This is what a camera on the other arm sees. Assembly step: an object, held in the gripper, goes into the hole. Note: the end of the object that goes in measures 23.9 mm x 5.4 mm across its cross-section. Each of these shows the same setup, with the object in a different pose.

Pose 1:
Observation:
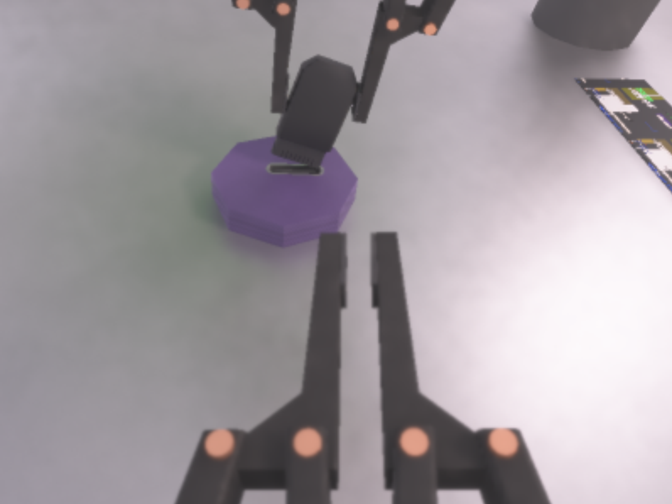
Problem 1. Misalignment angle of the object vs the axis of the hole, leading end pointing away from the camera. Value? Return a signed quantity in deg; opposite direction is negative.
-9

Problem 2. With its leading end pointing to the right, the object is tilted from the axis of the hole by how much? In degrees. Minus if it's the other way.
-17

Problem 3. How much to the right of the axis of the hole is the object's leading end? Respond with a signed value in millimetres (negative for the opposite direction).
0

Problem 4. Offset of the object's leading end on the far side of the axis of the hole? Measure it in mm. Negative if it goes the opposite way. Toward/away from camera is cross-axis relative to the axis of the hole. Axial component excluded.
2
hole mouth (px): [295, 169]

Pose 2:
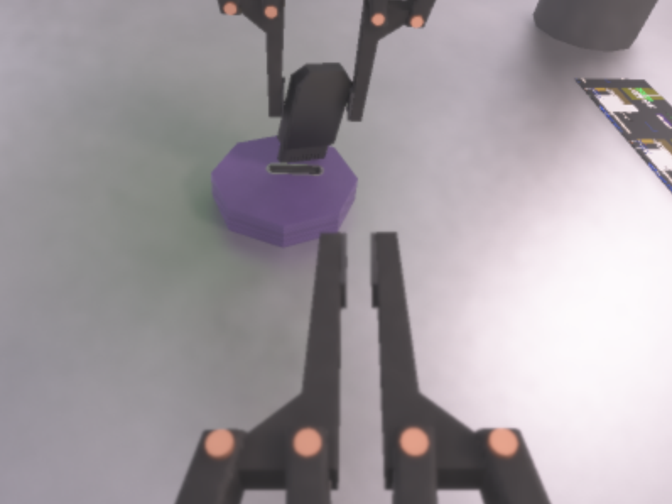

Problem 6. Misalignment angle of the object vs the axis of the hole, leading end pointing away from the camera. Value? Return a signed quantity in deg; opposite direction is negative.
3

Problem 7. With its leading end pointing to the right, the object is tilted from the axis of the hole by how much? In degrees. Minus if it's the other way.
-8

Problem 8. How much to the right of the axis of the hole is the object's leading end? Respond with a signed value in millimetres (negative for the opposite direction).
3

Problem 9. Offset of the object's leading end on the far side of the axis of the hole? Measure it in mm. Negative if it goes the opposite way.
5
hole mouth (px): [295, 169]

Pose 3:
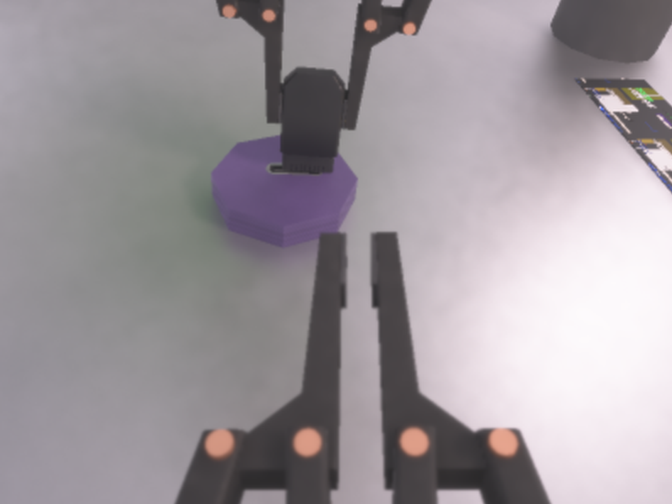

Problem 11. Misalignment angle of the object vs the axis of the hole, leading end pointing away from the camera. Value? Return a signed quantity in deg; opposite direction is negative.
-3

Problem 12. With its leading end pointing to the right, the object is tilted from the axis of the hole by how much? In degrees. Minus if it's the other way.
0

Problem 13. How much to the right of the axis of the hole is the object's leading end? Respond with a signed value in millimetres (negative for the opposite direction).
6

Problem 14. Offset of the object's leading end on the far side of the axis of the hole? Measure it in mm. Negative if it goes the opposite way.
1
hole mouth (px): [295, 169]

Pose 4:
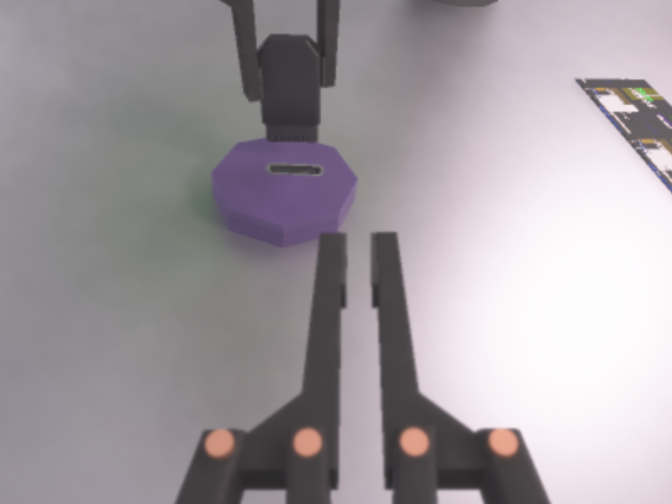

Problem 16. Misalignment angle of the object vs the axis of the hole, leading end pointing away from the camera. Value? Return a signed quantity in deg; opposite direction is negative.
-2

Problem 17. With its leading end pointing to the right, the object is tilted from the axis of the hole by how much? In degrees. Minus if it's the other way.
5

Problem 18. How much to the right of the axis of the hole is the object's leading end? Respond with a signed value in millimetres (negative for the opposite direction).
-2

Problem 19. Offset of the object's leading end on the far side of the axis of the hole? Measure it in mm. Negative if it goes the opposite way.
7
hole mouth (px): [295, 169]
